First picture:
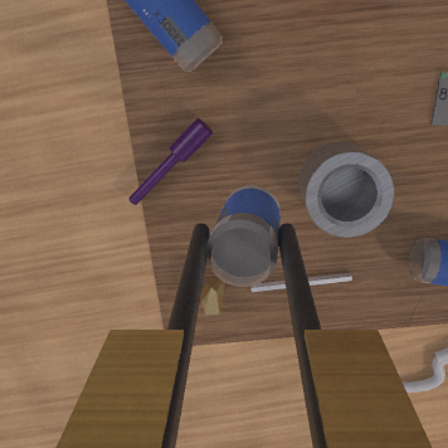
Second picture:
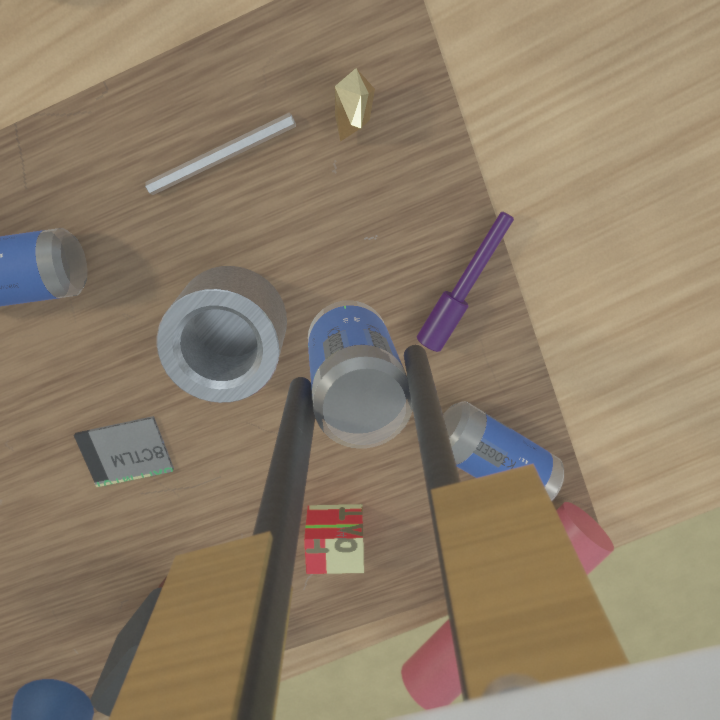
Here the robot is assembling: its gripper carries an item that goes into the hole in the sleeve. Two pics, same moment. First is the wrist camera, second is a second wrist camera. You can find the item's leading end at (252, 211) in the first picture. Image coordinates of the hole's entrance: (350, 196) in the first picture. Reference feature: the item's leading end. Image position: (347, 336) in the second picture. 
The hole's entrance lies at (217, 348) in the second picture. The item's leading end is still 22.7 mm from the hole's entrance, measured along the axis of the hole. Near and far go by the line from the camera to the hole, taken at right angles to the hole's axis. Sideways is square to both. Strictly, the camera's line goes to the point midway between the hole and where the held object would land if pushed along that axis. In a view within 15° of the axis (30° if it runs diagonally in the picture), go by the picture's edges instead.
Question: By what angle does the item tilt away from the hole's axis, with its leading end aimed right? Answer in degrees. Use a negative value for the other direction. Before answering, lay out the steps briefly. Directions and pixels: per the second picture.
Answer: Leading end at (347, 336)
30 mm back along its center line: (357, 376)
If it were straight, that would be at (346, 379)
The difference has a component of 9.4 px right
At about 4.07 px/mm, that's 9.4 / 4.07 = 2.3 mm
Its back end leans asin(2.3 / 30) = 4° that way, so its leading end points left
So: -4

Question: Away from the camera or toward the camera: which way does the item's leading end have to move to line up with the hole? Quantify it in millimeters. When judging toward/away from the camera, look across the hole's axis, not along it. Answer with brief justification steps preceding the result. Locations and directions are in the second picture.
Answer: The second picture: leading end at (347, 336), hole at (217, 348)
The first picture: leading end at (252, 211), hole at (350, 196)
Let g be the gap along the axis, d the offset away from the second picture's camera, and s the offset to the right in the second picture
s ≈ 36.4 mm
In the second picture it looks -18.8 mm out along the axis: 0.41 g + 0.89 d - 0.18 s = -18.8
In the first picture it looks -18.5 mm out along the axis: 0.33 g - 0.28 d - 0.9 s = -18.5
Solving: g = 22.7 mm, d = -24.2 mm
So: Away, 24.2 mm

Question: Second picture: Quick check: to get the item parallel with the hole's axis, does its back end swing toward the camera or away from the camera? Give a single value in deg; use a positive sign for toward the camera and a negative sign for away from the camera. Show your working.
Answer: Leading end at (347, 336)
30 mm back along its center line: (357, 376)
If it were straight, that would be at (346, 379)
The difference has a component of 5.5 px toward the camera
At about 3.77 px/mm, that's 5.5 / 3.77 = 1.5 mm
Its back end leans asin(1.5 / 30) = 3° that way, so its leading end points away from the camera
So: -3
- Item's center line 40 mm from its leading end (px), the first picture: (243, 247)
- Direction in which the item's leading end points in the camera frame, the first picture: [0.09, -0.31, 0.95]
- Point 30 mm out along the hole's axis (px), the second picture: (198, 387)
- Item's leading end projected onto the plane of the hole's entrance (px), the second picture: (347, 311)
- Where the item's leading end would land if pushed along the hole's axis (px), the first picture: (251, 196)

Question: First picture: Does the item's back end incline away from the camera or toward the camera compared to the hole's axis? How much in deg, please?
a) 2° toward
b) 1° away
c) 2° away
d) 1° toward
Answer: a

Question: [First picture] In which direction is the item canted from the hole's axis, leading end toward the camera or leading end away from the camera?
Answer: Away
